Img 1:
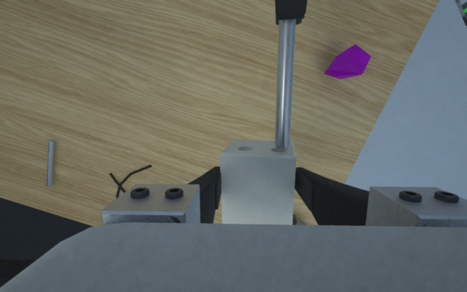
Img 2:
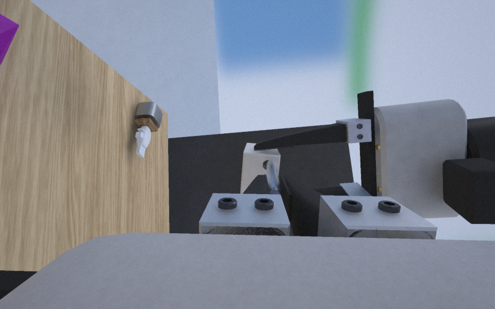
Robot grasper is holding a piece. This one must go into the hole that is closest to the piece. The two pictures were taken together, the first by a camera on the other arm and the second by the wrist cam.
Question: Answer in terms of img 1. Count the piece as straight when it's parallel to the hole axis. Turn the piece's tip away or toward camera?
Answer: away
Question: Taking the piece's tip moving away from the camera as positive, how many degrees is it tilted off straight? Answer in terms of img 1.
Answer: -1.9°
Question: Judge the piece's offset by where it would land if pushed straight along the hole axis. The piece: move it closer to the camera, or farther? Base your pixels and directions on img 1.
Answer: Farther
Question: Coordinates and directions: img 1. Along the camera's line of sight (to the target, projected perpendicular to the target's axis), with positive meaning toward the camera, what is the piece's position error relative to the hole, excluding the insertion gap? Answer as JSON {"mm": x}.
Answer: {"mm": 2.8}
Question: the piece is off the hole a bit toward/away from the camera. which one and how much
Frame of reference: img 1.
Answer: toward, 2.8 mm
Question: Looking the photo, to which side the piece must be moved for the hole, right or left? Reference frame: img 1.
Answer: Left
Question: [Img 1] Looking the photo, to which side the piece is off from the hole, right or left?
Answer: Right
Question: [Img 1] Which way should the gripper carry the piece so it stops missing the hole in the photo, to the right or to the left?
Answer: It should carry it to the left.
